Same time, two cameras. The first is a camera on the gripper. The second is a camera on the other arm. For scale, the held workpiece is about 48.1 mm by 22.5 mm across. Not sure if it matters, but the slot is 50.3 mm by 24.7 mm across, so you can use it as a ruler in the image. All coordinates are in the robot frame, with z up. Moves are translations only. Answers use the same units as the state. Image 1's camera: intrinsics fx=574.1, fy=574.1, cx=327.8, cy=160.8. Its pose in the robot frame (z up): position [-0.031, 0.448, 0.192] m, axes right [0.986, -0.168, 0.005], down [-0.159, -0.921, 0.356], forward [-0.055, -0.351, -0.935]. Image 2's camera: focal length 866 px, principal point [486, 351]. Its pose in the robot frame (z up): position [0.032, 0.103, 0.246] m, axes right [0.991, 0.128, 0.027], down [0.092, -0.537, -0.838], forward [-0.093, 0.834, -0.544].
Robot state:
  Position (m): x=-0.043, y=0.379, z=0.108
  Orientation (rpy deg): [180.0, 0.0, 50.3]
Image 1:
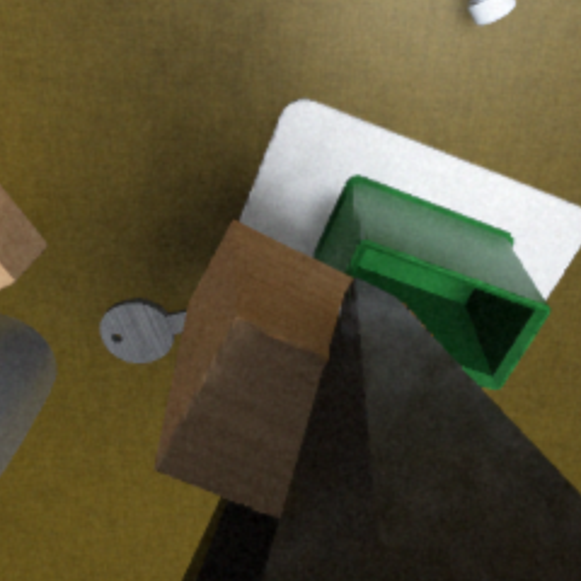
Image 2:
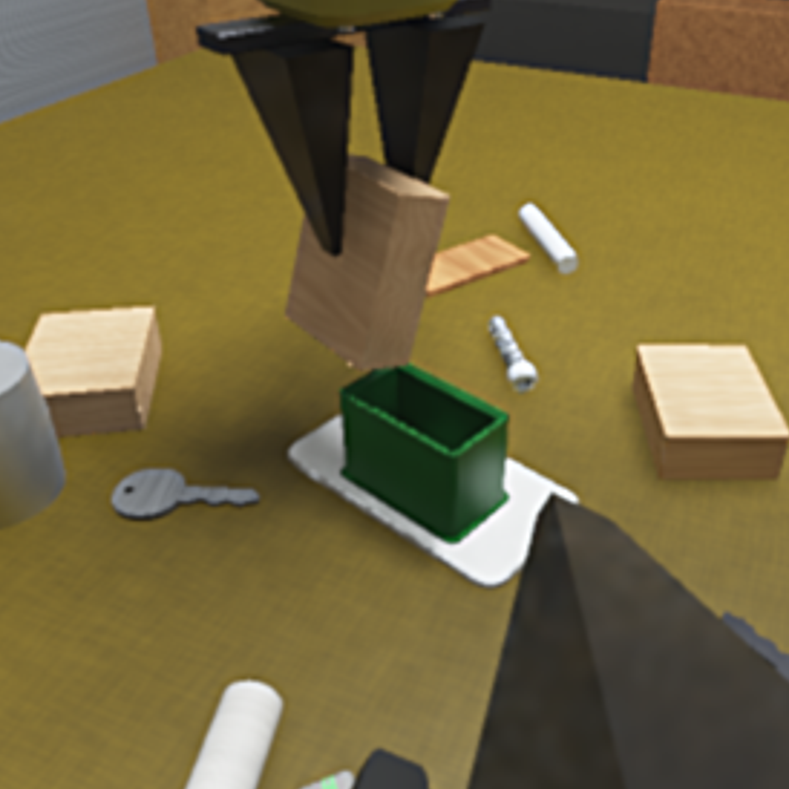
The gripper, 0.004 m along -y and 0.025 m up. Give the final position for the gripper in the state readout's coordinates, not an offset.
x=-0.043, y=0.375, z=0.133
